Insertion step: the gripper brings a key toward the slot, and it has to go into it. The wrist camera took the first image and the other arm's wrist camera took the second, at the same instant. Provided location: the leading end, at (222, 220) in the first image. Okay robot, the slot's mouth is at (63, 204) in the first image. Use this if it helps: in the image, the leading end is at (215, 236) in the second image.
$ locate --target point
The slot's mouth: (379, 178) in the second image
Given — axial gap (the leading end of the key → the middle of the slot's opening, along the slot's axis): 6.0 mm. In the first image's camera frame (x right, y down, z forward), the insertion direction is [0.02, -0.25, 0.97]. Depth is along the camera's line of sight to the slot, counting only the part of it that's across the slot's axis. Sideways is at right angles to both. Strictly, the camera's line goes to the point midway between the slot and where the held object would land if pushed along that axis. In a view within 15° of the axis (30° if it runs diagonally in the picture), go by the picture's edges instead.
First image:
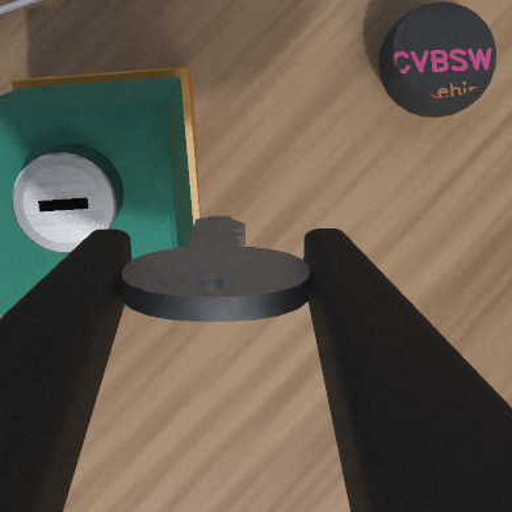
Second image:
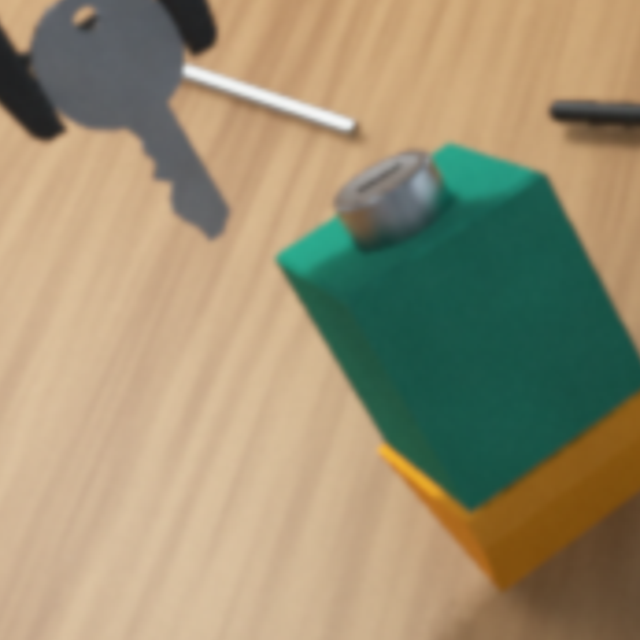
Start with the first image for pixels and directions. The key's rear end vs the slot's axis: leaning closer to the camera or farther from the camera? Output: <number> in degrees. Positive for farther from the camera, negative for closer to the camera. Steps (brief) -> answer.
Leading end at (222, 220)
30 mm back along its center line: (217, 267)
If it were straight, that would be at (219, 287)
The difference has a component of 17.6 px closer to the camera
At about 7.18 px/mm, that's 17.6 / 7.18 = 2.5 mm
Its rear end leans asin(2.5 / 30) = 5° that way, so its leading end points farther from the camera
So: -5

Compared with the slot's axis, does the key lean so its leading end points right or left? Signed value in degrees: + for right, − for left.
3

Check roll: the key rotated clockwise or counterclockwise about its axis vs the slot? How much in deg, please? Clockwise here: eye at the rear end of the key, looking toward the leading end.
clockwise, 4 deg

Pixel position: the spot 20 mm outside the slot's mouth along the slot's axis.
(33, 239)

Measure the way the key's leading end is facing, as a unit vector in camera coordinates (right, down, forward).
[0.03, -0.16, 0.99]

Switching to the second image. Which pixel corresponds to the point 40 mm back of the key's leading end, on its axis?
(93, 31)

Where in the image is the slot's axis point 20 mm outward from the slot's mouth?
(323, 78)

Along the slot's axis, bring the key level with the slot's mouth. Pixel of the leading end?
(233, 265)

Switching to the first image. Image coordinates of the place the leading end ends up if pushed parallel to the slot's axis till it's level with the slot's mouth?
(222, 211)
